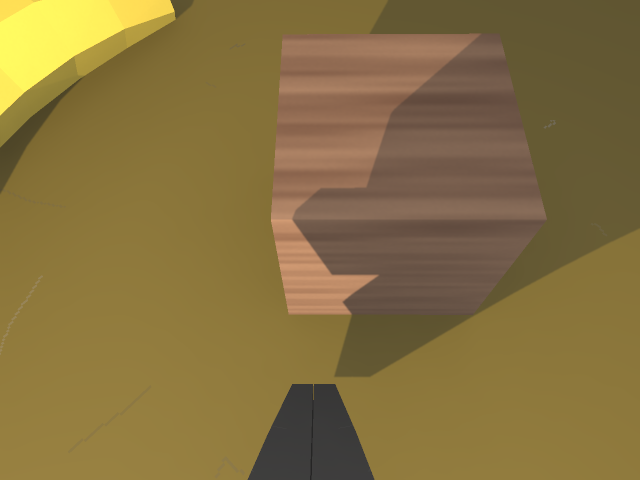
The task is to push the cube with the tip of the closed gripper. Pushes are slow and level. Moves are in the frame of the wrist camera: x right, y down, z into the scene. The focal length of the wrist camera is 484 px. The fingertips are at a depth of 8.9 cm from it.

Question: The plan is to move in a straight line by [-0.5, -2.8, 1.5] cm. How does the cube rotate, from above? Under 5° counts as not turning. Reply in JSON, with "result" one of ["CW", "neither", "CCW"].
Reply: {"result": "CW"}

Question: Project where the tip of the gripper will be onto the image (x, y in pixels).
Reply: [291, 258]
